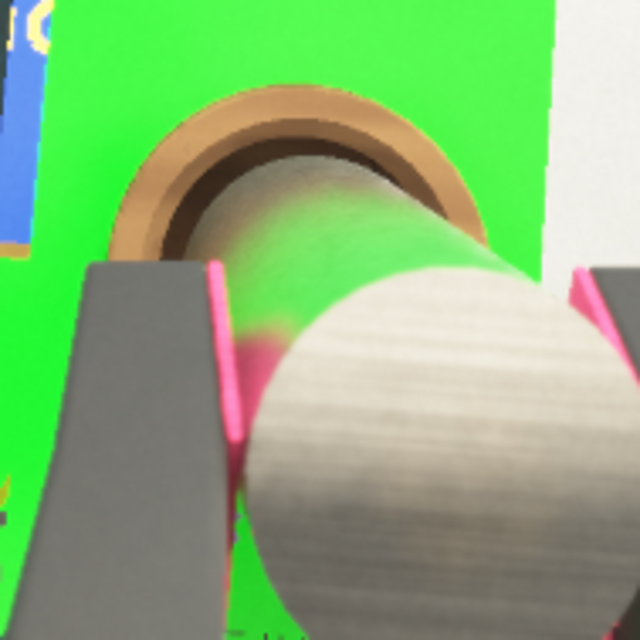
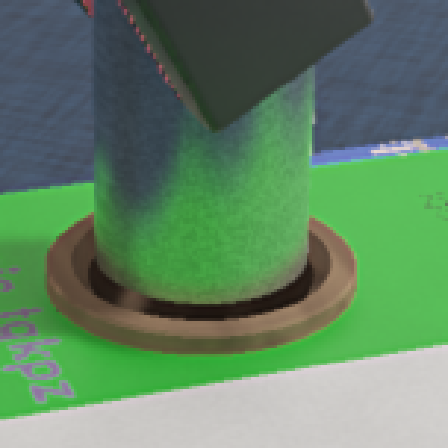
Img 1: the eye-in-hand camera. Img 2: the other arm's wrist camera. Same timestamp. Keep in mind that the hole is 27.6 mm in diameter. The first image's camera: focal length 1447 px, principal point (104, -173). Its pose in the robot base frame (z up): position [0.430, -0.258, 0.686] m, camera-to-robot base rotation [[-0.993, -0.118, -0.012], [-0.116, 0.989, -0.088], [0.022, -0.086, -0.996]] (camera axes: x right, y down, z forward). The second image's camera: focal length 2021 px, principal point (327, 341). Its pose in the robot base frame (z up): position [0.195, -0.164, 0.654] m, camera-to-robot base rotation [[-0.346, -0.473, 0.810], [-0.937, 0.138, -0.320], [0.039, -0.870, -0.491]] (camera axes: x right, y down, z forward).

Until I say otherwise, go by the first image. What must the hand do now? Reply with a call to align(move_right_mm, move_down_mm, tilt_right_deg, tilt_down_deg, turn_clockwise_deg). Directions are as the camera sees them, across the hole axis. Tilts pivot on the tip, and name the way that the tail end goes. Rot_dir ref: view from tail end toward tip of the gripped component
align(-0.9, -0.5, 0, 0, 0)
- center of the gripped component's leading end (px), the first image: (312, 290)
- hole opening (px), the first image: (300, 282)
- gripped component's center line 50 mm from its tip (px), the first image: (447, 472)
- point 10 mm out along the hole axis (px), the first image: (318, 307)
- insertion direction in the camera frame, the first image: [-0.02, 0.09, 1.00]
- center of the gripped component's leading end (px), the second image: (201, 253)
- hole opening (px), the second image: (201, 258)
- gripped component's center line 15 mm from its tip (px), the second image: (203, 138)
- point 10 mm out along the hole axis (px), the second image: (202, 183)
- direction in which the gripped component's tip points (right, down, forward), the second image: [-0.05, 0.87, 0.49]
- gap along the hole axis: 1.2 mm
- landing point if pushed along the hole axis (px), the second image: (201, 262)
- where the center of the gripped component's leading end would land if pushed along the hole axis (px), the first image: (309, 287)

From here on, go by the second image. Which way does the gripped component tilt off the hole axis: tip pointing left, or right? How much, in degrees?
0°
